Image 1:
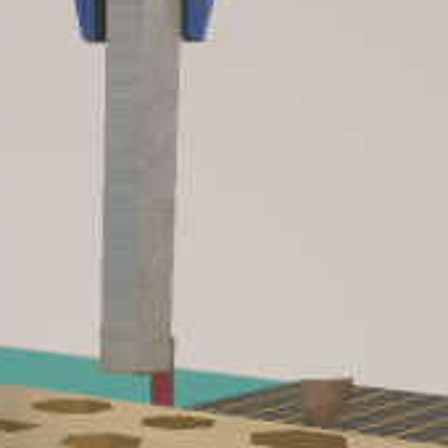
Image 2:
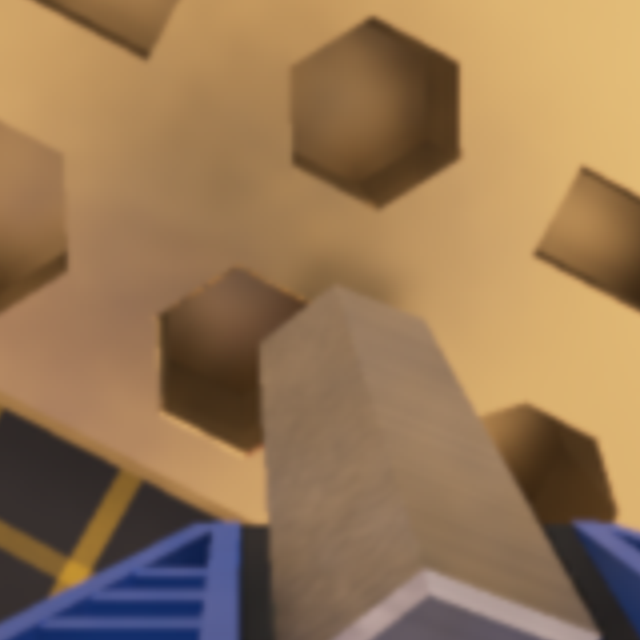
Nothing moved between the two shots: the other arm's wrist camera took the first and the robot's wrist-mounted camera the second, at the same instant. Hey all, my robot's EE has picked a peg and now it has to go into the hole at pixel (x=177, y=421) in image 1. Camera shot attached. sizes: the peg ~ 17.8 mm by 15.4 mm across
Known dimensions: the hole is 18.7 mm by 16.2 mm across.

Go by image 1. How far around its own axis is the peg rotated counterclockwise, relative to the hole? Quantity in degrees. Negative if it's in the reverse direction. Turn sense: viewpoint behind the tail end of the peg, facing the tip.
+7

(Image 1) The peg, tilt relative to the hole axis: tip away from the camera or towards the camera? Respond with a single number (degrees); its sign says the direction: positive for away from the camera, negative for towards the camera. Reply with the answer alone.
-1

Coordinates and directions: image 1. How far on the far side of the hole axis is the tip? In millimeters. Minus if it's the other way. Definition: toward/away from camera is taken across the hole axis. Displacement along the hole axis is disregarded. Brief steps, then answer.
Tip at (135, 370), hole at (177, 421)
Gap along the axis ≈ 11.4 mm
Pushed straight in, it lands at (134, 420)
Its miss has a component of 0.8 px away from the camera
Scale that way ≈ 0.85 px/mm
Offset = 0.8 / 0.85 = 0.9 mm
Answer: +0.9

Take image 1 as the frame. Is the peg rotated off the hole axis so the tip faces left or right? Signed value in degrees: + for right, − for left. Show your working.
Tip at (135, 370)
50 mm back along its center line: (140, 139)
If it were straight, that would be at (137, 139)
The difference has a component of 3.0 px right
At about 4.65 px/mm, that's 3.0 / 4.65 = 0.6 mm
Its tail end leans asin(0.6 / 50) = 1° that way, so its tip points left
Answer: -1
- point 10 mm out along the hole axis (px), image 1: (178, 377)
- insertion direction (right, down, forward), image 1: [0.00, 0.98, 0.21]
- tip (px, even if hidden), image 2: (348, 377)
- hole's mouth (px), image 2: (242, 361)
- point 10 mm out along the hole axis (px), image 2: (243, 378)
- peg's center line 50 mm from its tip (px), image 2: (383, 504)
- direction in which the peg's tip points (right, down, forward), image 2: [0.00, -0.12, 0.99]
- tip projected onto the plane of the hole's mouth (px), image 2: (341, 358)
